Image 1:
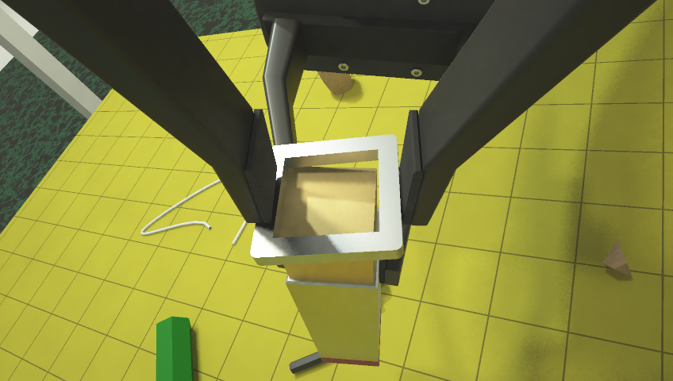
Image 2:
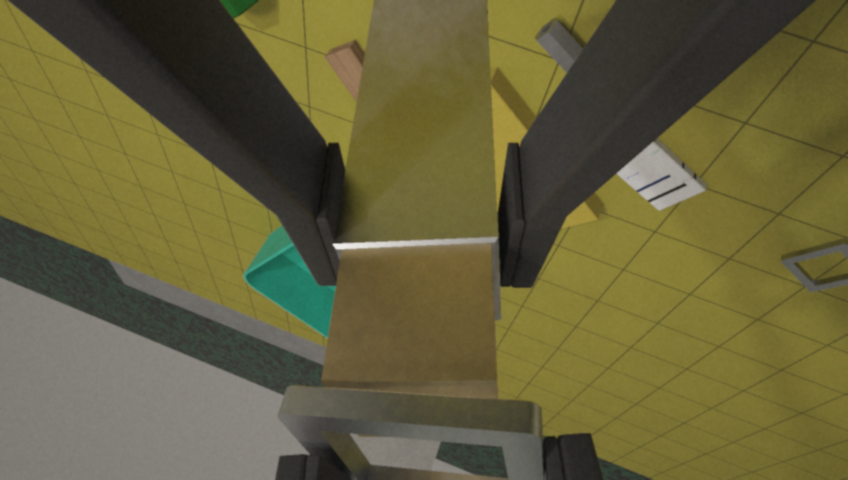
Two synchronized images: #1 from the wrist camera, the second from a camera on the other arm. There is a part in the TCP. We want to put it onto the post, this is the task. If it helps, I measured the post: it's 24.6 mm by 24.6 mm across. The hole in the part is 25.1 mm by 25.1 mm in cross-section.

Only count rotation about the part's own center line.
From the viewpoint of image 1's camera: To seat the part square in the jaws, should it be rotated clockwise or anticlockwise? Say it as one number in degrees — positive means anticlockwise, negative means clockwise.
0.6
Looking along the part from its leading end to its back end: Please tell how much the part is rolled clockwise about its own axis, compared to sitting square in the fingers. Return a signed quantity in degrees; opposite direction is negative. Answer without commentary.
-0.6
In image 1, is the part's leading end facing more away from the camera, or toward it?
Away
